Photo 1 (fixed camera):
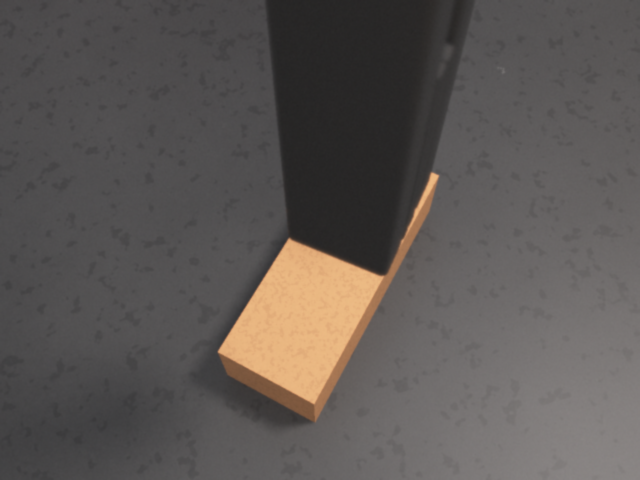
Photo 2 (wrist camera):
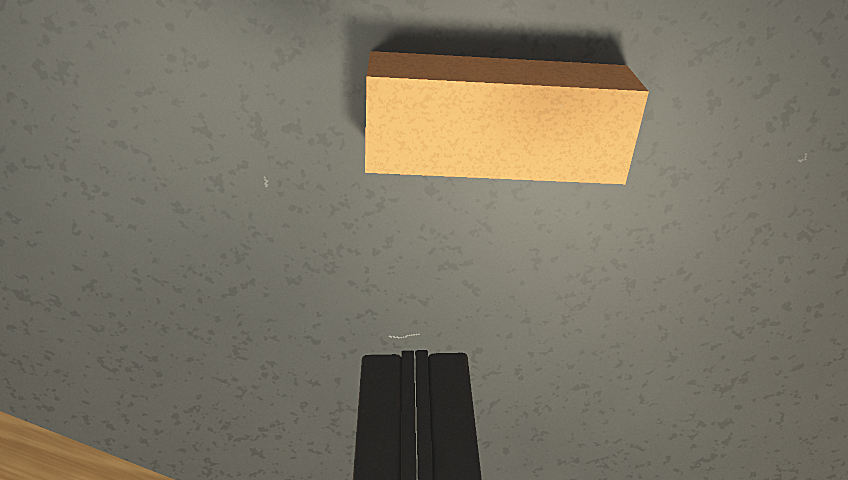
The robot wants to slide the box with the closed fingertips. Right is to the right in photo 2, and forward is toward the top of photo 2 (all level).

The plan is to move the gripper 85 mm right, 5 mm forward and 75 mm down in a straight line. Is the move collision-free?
Yes
